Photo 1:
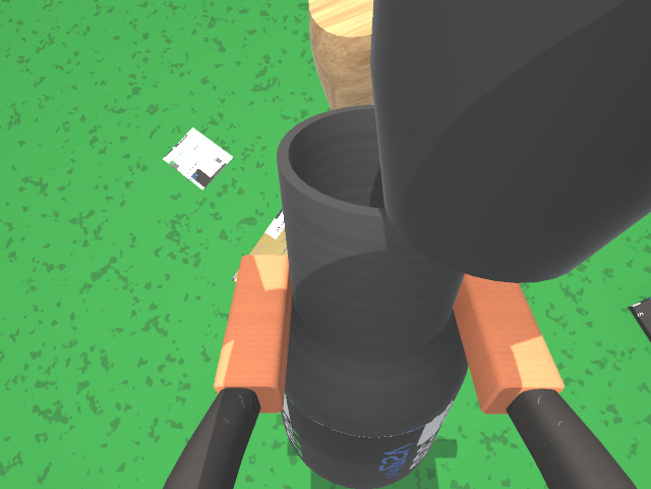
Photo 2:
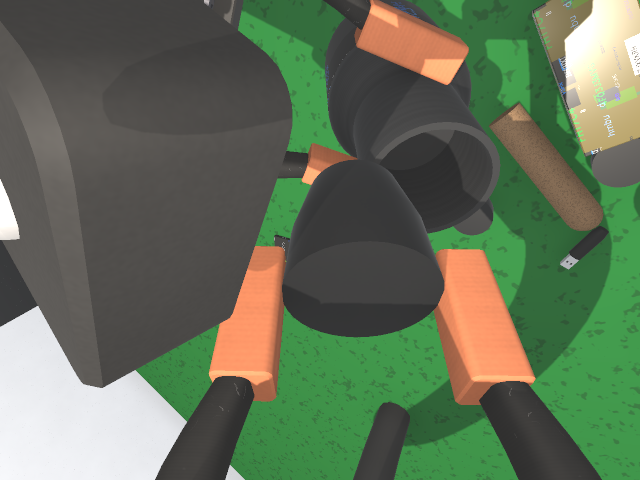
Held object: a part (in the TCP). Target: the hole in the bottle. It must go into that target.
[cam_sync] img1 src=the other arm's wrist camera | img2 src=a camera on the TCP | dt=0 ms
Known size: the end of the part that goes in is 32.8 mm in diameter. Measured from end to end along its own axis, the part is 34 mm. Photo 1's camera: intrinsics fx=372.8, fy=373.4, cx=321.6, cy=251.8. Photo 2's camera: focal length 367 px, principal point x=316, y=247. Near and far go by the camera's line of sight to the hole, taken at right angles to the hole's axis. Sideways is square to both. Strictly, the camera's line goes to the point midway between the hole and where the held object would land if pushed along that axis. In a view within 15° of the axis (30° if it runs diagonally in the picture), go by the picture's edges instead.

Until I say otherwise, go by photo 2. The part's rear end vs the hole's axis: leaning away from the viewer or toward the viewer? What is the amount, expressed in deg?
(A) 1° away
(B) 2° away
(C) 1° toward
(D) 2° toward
B
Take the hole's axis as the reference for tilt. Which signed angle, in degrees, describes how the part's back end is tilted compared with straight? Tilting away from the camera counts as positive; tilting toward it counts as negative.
+2°
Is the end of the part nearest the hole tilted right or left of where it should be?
right
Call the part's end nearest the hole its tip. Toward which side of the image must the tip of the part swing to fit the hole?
Left
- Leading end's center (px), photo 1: x=481, y=209
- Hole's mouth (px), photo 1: x=385, y=149
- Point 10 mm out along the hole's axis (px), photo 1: x=392, y=88
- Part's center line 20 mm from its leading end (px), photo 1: x=554, y=34
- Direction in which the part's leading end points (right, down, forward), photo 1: [-0.03, 0.71, 0.70]
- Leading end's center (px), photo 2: x=353, y=197
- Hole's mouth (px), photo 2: x=430, y=185
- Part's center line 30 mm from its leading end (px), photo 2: x=360, y=283
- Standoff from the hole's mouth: 2 mm
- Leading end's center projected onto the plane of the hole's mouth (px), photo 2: x=352, y=193
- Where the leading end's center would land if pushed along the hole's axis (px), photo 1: x=477, y=220
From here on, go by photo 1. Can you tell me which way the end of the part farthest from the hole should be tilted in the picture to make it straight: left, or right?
Left
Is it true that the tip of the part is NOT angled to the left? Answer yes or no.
no
